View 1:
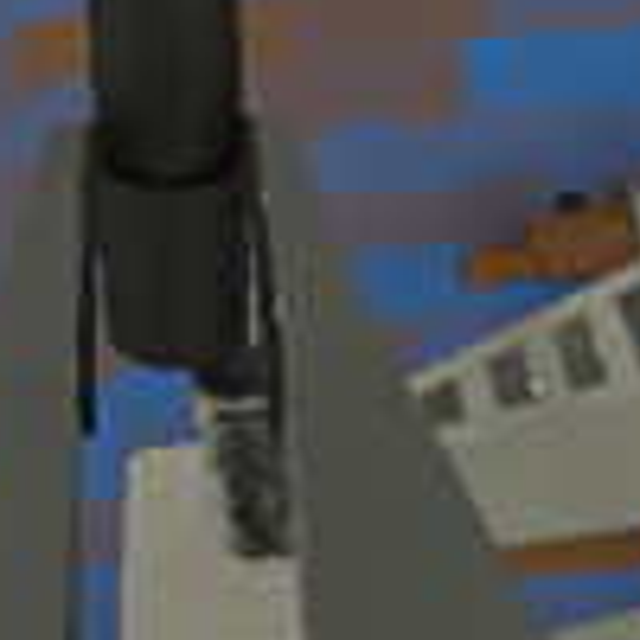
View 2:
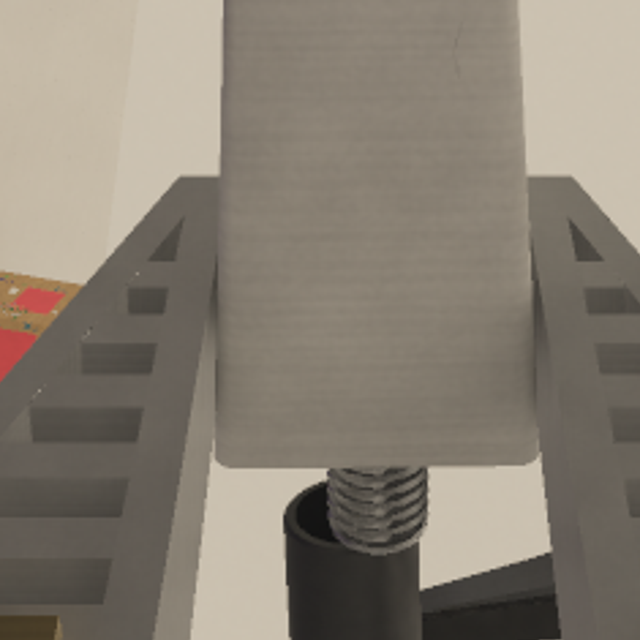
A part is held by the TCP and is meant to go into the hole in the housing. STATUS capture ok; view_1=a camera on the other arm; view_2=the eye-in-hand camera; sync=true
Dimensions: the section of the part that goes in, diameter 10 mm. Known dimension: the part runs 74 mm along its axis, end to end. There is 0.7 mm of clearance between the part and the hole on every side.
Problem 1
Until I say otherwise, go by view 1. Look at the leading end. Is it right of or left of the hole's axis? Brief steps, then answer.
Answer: Leading end at (241, 370), hole at (177, 328)
Gap along the axis ≈ 2.5 mm
Pushed straight in, it lands at (240, 347)
Its miss has a component of 61.9 px right
Scale that way ≈ 10.71 px/mm
Offset = 61.9 / 10.71 = 5.8 mm
So: right

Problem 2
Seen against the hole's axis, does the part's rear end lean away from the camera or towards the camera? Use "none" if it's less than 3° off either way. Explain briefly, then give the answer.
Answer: Leading end at (241, 370)
20 mm back along its center line: (272, 552)
If it were straight, that would be at (246, 551)
The difference has a component of 2.5 px towards the camera
At about 7.61 px/mm, that's 2.5 / 7.61 = 0.3 mm
Its rear end leans asin(0.3 / 20) = 1° that way, so its leading end points away from the camera
So: none

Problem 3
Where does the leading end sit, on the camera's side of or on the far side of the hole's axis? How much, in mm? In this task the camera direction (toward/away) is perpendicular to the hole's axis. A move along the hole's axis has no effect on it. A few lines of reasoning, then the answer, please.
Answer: View 1: leading end at (241, 370), hole at (177, 328)
View 2: leading end at (378, 522), hole at (350, 511)
Let g be the gap along the axis, d the offset away from view 1's camera, and s the offset to the right in view 1
s ≈ 5.8 mm
In view 1 it looks 3.8 mm out along the axis: 0.82 g - 0.57 d + 0.01 s = 3.8
In view 2 it looks 2.7 mm across the axis (right is positive): -1.0 d - 0.05 s = 2.7
Solving: g = 2.5 mm, d = -3.0 mm
So: camera's side, 3.0 mm

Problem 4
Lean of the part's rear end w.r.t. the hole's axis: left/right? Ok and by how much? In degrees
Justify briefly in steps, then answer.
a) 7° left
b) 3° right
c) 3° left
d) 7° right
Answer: Leading end at (241, 370)
20 mm back along its center line: (272, 552)
If it were straight, that would be at (246, 551)
The difference has a component of 25.4 px right
At about 10.48 px/mm, that's 25.4 / 10.48 = 2.4 mm
Its rear end leans asin(2.4 / 20) = 7° that way, so its leading end points left
So: d
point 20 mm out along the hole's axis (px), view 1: (185, 507)
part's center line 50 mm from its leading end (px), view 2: (372, 53)
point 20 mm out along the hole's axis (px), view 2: (343, 334)
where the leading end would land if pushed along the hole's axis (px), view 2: (379, 544)
